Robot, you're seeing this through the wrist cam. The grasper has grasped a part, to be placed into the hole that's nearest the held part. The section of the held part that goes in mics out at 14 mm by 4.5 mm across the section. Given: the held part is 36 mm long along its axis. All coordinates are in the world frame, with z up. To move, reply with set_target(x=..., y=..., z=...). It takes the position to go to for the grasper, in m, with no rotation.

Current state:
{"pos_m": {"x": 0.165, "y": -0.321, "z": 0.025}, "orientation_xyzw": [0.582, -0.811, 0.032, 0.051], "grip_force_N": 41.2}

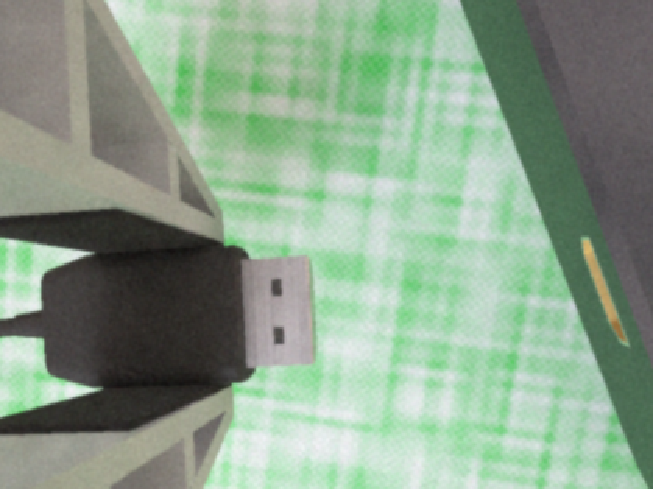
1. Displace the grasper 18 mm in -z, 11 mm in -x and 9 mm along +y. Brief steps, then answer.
Now at {"x": 0.165, "y": -0.321, "z": 0.025}
Move by {"x": -0.011, "y": 0.009, "z": -0.018}
x: 0.165 - 0.011 = 0.154
y: -0.321 + 0.009 = -0.312
z: 0.025 - 0.018 = 0.007
Answer: set_target(x=0.154, y=-0.312, z=0.007)
